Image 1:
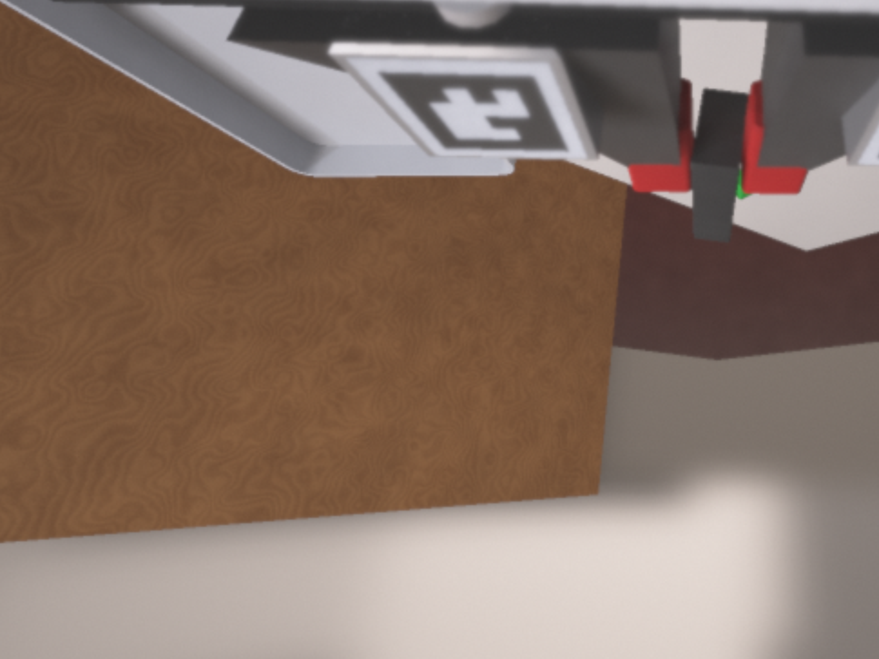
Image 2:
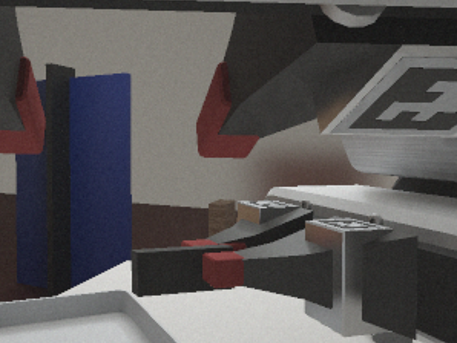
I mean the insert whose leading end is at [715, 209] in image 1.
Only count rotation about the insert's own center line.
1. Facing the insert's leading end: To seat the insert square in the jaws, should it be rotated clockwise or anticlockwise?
Clockwise

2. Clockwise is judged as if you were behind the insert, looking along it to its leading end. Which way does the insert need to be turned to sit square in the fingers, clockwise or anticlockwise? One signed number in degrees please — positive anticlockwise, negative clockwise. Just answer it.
7
